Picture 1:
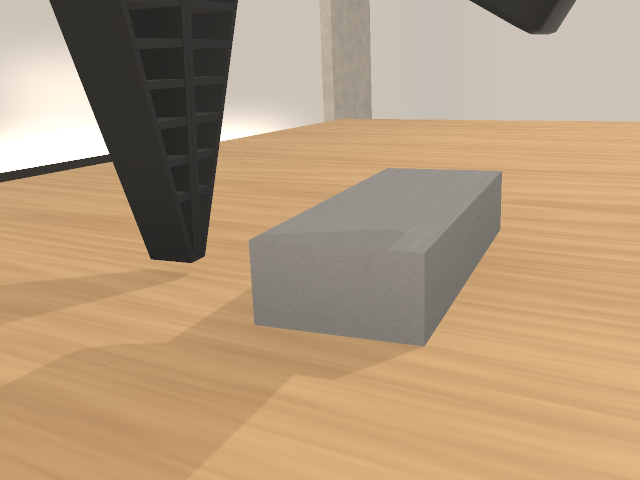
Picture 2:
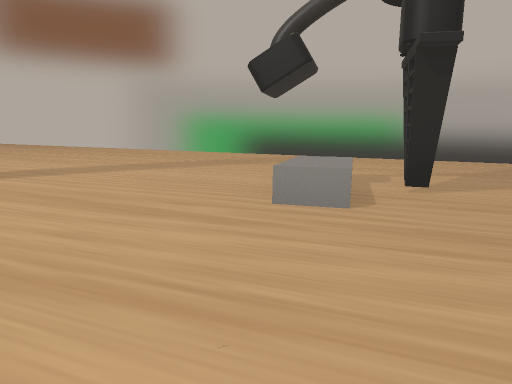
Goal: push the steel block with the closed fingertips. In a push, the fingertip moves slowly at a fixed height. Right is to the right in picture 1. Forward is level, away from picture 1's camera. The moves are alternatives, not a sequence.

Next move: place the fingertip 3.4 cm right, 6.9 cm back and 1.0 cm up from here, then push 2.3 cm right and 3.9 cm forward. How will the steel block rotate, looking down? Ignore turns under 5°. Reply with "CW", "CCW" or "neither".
neither

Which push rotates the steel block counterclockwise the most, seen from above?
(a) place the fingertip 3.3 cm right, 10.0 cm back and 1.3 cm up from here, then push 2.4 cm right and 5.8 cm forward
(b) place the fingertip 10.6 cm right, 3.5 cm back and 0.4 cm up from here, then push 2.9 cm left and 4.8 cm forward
(b)

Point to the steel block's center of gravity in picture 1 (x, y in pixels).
(401, 233)

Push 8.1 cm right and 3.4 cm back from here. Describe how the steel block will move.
It slides, and turns counterclockwise by about 40° (seen from above).

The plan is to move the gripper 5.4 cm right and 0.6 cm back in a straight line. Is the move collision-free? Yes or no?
No

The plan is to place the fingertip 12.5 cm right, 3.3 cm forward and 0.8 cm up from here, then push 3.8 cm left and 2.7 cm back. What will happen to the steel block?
It slides, and turns counterclockwise by about 15° (seen from above).

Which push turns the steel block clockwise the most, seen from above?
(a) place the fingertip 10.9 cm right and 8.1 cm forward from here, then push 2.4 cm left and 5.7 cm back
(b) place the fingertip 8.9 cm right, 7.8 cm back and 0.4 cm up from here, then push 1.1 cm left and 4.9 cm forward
(b)

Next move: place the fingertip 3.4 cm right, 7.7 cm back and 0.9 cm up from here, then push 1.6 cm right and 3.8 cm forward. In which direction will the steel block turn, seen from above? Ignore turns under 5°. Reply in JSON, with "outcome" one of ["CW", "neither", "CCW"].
{"outcome": "neither"}

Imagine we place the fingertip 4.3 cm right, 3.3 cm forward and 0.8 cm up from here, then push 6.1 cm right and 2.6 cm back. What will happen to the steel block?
It slides, and turns clockwise by about 45° (seen from above).

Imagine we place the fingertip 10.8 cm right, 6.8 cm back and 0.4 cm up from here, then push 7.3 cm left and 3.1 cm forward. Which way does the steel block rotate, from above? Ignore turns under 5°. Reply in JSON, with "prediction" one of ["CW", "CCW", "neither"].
{"prediction": "CW"}

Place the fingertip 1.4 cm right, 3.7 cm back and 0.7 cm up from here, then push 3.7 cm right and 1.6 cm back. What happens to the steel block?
It slides, and turns counterclockwise by about 20° (seen from above).

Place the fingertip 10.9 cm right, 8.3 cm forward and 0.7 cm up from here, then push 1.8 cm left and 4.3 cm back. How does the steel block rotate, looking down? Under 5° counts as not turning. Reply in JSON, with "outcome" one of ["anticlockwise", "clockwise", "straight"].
{"outcome": "straight"}

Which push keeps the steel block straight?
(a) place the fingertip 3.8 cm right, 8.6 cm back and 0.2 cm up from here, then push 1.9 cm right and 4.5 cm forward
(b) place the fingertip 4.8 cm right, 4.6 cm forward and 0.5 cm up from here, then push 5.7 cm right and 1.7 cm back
(a)

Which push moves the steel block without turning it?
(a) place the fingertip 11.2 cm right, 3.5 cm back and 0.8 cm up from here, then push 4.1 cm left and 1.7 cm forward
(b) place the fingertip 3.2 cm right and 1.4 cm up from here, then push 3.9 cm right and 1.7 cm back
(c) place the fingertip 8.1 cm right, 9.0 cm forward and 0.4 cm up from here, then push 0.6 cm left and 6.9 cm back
(c)
